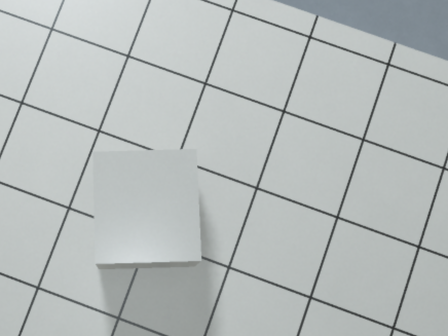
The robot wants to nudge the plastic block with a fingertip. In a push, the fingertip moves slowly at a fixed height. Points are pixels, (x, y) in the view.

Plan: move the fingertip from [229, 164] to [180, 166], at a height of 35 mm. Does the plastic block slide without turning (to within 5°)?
No.
